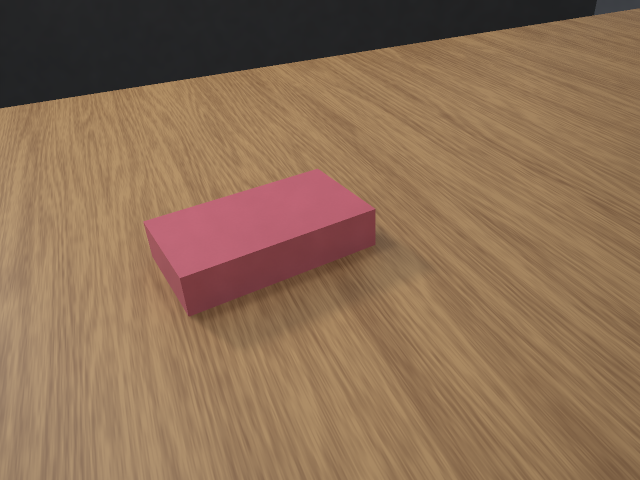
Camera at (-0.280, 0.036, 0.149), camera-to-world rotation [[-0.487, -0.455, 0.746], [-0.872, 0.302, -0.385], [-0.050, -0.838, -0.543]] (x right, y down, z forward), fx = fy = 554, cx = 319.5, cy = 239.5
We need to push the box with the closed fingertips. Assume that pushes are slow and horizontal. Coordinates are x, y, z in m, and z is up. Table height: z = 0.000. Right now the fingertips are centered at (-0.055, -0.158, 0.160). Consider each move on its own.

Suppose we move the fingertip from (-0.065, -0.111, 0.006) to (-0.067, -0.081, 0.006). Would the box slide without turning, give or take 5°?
Yes

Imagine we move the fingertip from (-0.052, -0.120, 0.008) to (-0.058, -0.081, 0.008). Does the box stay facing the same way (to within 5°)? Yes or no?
Yes
